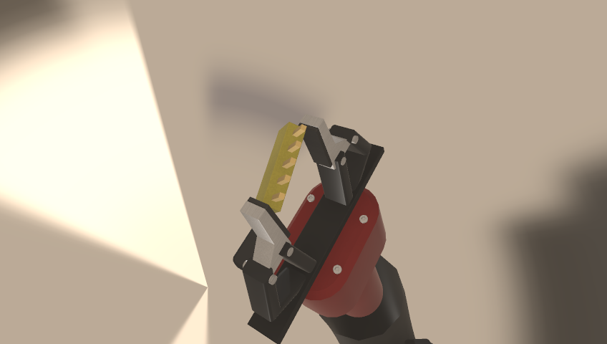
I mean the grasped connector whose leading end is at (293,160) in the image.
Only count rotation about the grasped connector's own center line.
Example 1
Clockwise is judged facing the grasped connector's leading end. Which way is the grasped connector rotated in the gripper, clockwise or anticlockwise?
anticlockwise
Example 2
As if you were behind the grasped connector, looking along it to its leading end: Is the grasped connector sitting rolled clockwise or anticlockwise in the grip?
clockwise
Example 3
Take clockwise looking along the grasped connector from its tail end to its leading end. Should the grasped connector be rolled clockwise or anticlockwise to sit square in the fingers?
anticlockwise
